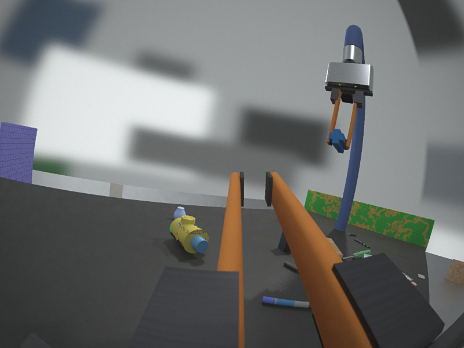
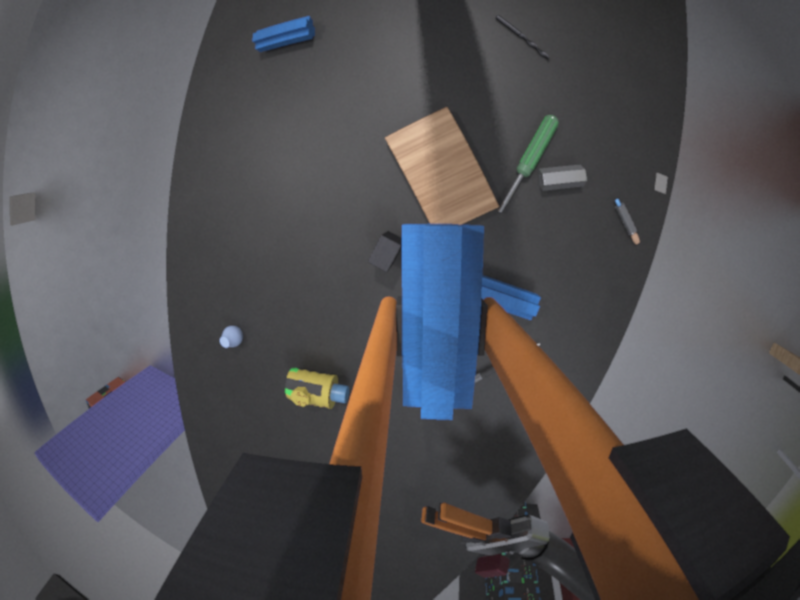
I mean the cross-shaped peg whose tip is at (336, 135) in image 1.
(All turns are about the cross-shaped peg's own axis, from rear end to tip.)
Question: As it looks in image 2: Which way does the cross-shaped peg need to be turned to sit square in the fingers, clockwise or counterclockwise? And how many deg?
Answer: Counterclockwise, 6.0 degrees
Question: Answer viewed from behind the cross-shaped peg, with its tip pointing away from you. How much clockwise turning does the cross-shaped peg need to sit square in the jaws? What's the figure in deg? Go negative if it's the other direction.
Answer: -6.0
